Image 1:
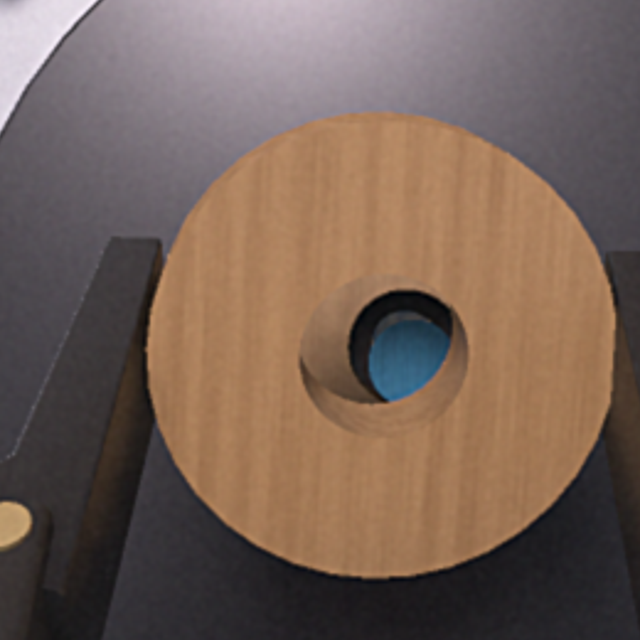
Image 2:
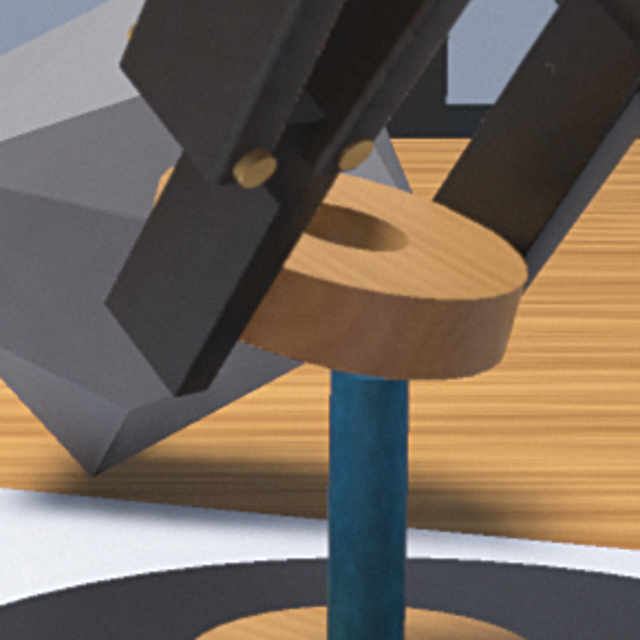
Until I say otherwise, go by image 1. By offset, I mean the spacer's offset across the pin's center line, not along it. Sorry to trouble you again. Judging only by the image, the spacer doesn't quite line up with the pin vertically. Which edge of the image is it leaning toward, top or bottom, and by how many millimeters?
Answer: Top, 4 mm
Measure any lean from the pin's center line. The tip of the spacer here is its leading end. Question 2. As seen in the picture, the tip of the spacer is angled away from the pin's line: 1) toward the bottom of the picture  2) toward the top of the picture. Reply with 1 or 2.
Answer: 2
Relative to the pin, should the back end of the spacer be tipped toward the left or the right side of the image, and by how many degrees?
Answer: Toward the left side, 5 degrees
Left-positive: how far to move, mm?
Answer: -4 mm
